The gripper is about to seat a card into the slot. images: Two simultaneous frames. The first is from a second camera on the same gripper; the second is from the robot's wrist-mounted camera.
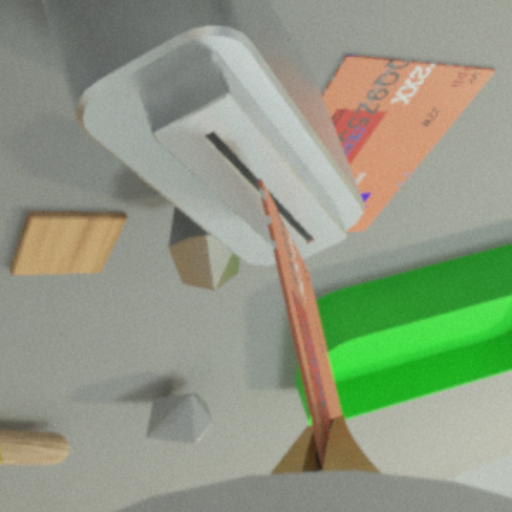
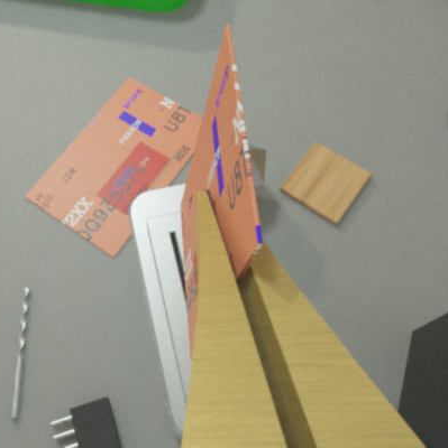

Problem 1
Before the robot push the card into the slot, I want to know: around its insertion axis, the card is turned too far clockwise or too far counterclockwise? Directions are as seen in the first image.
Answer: Too far clockwise
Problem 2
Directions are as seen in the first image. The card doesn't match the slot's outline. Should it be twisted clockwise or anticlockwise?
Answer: anticlockwise
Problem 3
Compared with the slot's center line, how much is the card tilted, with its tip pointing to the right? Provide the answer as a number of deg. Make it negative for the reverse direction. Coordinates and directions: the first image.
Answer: 6.3
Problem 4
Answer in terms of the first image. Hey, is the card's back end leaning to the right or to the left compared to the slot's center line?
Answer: left
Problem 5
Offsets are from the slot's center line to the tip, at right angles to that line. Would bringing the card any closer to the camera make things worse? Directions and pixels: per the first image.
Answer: No
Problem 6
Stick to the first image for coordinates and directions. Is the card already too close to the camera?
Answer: No
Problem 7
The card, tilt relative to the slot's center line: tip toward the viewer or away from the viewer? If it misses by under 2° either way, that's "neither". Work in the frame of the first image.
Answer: toward
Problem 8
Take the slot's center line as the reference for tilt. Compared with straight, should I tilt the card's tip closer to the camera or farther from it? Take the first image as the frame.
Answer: Farther from the camera.
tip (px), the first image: [286, 231]
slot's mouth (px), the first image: [266, 195]
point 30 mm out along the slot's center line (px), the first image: [310, 318]
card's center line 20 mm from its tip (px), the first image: [305, 314]
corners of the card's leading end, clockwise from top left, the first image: [258, 182], [263, 180], [307, 268], [304, 269]
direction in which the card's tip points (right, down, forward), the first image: [-0.22, -0.96, 0.19]
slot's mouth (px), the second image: [190, 307]
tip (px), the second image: [186, 277]
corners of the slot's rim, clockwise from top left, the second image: [170, 234], [174, 233], [213, 390], [207, 391]
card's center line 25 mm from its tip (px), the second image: [197, 246]
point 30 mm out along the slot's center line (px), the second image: [192, 281]
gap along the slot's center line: 4.7 mm
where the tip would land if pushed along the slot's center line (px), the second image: [185, 281]
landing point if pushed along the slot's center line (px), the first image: [279, 213]
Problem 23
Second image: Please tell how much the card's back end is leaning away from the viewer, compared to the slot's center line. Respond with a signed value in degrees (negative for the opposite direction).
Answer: 5.0
